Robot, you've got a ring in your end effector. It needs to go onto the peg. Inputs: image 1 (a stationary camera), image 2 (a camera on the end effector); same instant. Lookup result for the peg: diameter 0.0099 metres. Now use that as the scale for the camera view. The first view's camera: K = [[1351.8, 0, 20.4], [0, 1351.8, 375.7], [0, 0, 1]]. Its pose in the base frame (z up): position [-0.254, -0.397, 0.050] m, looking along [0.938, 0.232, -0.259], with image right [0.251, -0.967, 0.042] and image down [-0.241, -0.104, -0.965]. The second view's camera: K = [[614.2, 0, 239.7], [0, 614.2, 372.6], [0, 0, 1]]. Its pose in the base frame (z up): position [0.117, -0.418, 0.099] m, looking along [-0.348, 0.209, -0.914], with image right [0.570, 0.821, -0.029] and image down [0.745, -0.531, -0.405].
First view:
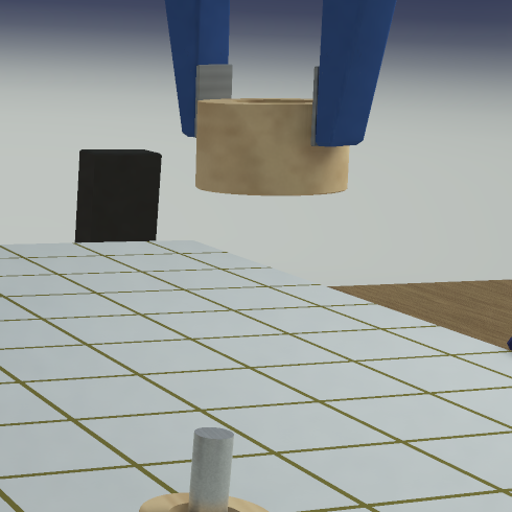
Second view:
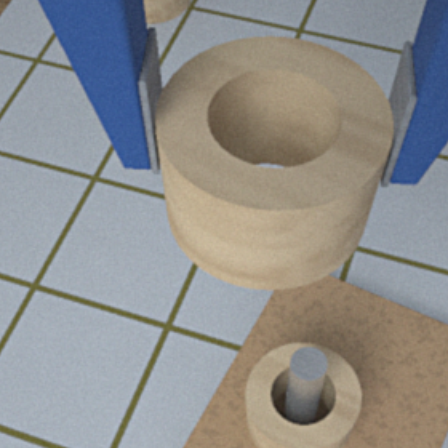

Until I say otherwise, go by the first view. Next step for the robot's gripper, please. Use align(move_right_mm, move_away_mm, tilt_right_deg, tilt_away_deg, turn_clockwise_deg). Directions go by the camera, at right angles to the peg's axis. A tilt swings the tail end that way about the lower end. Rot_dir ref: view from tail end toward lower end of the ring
align(-8.3, 8.3, 3, -1, 0)
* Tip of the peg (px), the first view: (214, 433)
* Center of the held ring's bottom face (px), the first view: (270, 187)
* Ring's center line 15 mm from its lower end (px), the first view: (273, 121)
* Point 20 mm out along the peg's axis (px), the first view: (220, 355)
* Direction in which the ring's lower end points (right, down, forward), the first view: [0.00, 0.97, 0.24]
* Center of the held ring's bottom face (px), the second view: (266, 206)
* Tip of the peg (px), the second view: (308, 363)
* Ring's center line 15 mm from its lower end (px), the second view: (272, 140)
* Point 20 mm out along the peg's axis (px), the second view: (315, 327)
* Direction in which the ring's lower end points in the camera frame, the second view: [-0.02, 0.42, 0.91]
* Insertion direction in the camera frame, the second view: [0.03, 0.40, 0.91]
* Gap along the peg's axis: 62.3 mm
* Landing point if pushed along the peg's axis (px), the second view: (264, 359)
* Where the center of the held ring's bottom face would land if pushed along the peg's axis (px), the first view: (247, 446)
